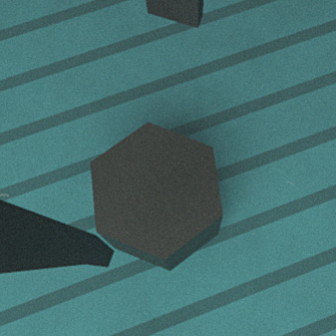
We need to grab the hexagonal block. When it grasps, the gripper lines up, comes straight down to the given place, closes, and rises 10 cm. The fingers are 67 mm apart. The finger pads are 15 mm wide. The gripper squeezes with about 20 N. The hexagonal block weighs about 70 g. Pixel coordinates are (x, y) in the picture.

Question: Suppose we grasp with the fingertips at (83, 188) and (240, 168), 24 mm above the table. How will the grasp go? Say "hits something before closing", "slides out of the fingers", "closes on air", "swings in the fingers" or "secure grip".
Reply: secure grip
